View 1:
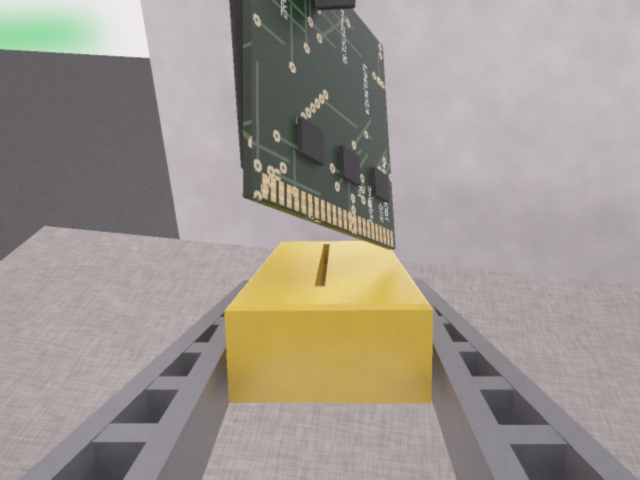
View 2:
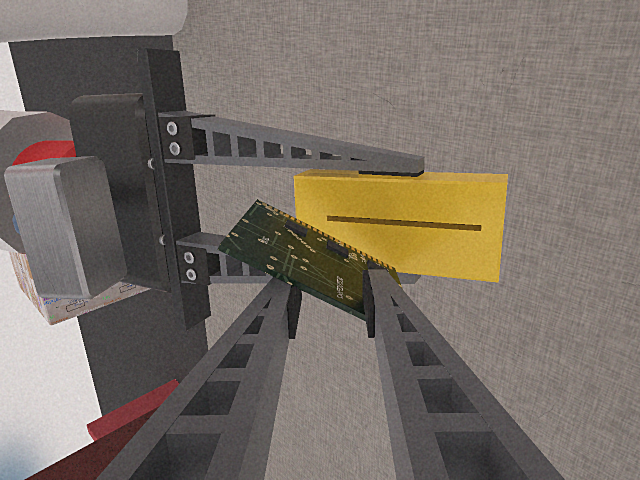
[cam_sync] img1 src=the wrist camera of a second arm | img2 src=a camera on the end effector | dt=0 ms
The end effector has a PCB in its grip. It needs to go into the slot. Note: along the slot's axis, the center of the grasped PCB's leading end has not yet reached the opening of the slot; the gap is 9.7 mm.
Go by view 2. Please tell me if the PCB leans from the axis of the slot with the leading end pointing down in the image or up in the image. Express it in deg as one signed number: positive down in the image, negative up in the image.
2
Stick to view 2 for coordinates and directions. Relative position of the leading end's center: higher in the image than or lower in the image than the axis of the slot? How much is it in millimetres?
Lower, 4 mm
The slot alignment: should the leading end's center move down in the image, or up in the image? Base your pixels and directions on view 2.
Up
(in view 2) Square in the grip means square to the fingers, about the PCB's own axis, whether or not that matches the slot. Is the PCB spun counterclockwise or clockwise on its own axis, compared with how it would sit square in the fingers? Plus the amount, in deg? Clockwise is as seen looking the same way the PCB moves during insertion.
Clockwise, 29 degrees
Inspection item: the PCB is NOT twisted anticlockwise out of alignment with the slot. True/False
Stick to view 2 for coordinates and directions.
True
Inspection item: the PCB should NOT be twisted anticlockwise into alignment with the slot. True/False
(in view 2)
False
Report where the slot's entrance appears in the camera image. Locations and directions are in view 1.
(324, 260)
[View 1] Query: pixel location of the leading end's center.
(337, 230)
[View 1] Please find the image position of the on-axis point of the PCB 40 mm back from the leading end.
(330, 34)
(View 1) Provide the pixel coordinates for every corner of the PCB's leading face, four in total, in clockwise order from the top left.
(245, 199), (254, 197), (394, 249), (388, 250)
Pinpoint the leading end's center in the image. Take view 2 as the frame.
(326, 236)
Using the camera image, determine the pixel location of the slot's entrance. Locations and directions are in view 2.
(399, 222)
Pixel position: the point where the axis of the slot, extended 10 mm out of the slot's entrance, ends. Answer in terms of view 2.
(392, 231)
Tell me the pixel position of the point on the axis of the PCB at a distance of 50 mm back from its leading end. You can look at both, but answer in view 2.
(322, 294)
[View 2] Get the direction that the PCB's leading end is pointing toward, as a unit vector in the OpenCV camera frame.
[0.03, -0.29, 0.96]
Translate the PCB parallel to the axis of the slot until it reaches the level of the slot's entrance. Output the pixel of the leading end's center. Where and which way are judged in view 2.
(336, 228)
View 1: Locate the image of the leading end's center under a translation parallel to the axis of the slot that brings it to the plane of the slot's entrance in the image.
(338, 282)
